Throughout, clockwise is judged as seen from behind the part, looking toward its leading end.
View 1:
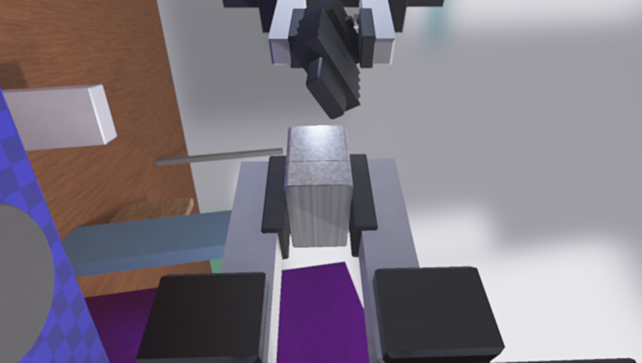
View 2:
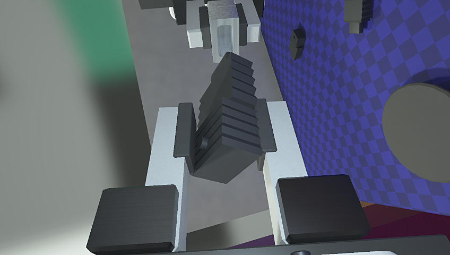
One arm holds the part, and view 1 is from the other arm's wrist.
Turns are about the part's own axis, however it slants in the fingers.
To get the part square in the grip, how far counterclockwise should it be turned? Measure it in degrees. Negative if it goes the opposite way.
31
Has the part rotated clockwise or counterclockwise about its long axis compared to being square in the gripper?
clockwise
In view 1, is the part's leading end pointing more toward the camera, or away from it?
toward
